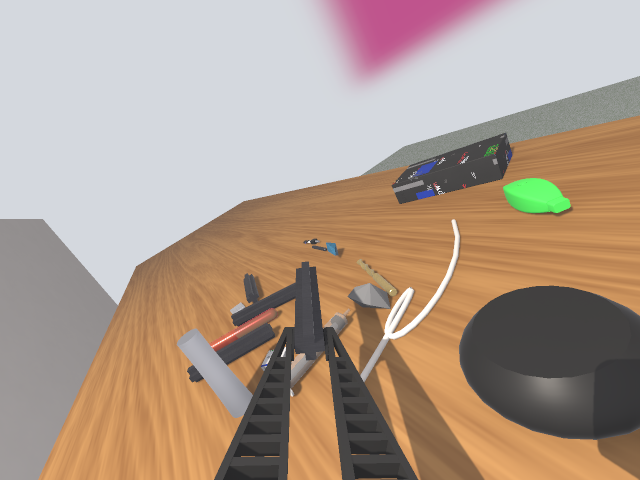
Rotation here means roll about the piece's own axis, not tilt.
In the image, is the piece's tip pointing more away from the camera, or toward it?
Away

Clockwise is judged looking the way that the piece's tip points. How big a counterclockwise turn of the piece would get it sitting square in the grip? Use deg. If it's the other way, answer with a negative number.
-7.5

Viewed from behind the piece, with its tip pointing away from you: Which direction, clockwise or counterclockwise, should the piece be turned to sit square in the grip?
Clockwise
